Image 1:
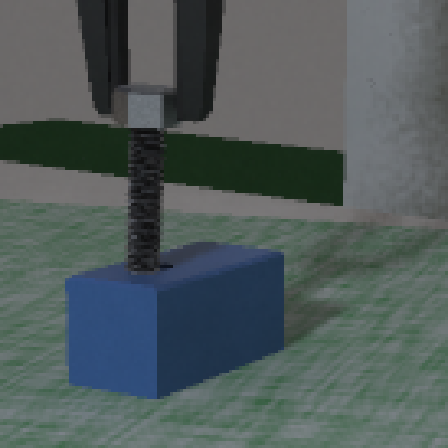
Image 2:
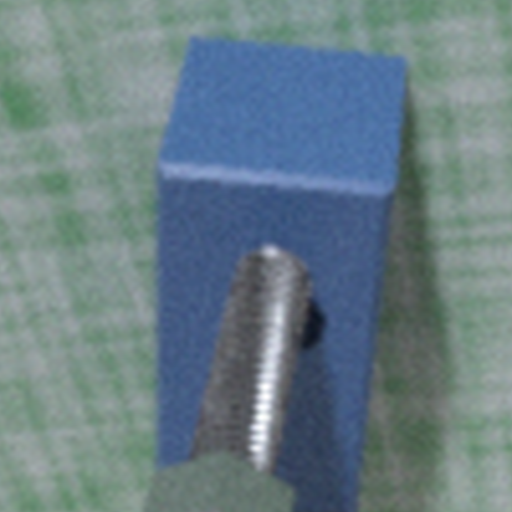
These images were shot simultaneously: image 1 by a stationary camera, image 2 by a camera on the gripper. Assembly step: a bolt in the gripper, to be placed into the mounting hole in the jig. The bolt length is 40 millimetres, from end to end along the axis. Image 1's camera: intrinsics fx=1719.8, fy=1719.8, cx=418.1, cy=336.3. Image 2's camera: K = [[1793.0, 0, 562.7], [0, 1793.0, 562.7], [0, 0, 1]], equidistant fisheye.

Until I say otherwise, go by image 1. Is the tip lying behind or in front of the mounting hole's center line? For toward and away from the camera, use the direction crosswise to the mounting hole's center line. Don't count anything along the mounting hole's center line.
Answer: in front
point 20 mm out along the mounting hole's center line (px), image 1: (152, 176)
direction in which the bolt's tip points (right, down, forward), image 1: [-0.07, 0.97, 0.25]
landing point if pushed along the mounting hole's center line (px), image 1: (142, 272)
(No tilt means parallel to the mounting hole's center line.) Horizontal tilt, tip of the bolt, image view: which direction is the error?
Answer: Left
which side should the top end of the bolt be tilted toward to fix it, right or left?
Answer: left
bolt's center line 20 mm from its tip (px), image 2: (242, 413)
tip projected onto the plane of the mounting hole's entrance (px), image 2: (273, 274)
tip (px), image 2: (273, 276)
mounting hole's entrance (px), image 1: (153, 266)
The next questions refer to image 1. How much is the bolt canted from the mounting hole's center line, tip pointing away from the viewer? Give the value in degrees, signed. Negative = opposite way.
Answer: 1
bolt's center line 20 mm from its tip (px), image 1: (145, 179)
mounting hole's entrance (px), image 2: (285, 322)
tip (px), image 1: (142, 270)
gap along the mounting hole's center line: 0.3 mm
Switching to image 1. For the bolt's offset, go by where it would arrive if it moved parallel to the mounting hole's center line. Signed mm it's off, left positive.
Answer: 2.4 mm
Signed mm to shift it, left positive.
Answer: -2.4 mm
